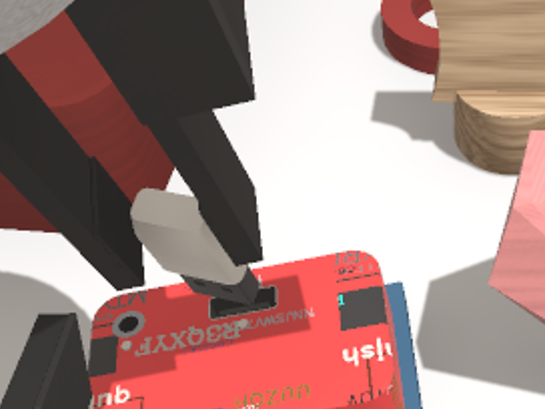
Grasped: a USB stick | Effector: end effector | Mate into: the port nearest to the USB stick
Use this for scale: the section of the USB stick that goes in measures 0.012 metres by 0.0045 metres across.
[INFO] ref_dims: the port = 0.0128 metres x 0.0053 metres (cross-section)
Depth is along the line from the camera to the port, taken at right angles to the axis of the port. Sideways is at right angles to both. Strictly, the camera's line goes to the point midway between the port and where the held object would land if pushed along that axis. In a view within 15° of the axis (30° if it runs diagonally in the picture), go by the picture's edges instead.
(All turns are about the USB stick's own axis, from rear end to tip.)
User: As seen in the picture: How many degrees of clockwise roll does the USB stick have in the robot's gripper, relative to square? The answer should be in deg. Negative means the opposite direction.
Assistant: 25
